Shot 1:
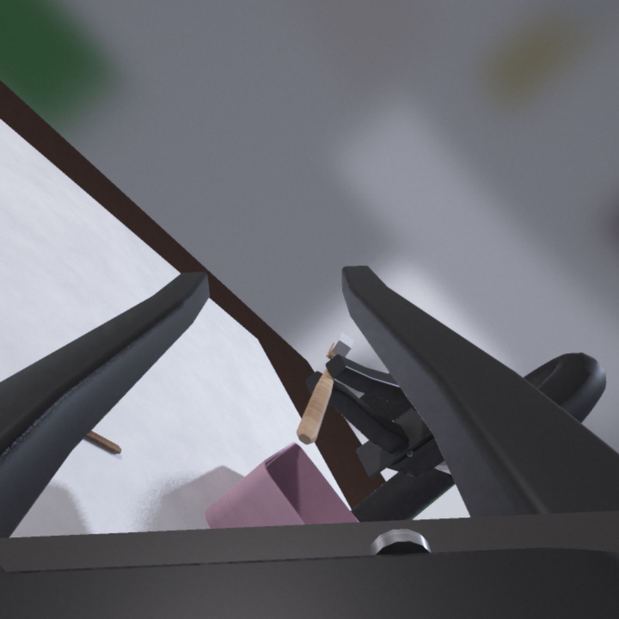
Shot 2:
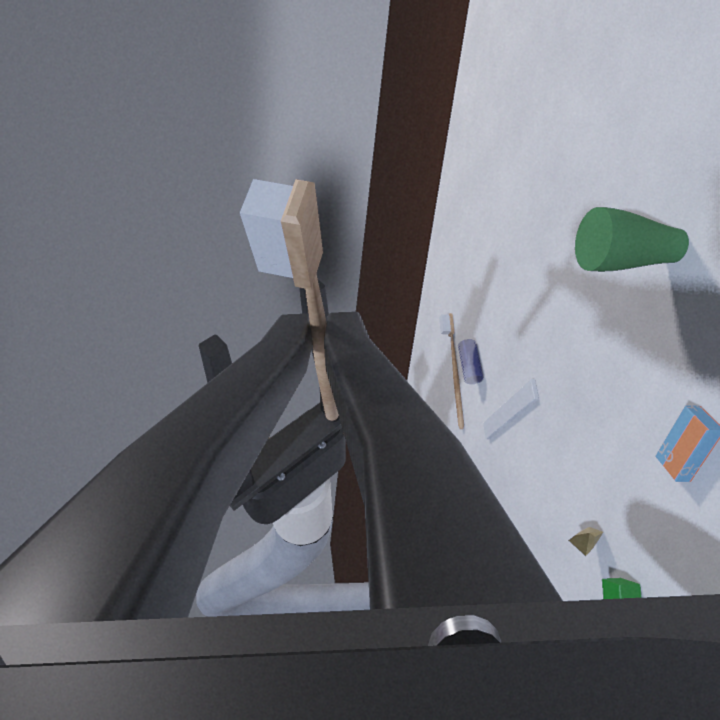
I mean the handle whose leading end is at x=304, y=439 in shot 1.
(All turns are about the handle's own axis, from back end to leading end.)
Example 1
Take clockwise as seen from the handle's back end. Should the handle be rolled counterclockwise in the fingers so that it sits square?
yes

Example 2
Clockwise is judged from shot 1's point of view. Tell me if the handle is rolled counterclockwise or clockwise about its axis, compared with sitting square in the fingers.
counterclockwise

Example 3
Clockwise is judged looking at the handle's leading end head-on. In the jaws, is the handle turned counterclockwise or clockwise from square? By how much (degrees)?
15° counterclockwise

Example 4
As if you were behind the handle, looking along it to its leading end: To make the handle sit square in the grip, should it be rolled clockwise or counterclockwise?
counterclockwise
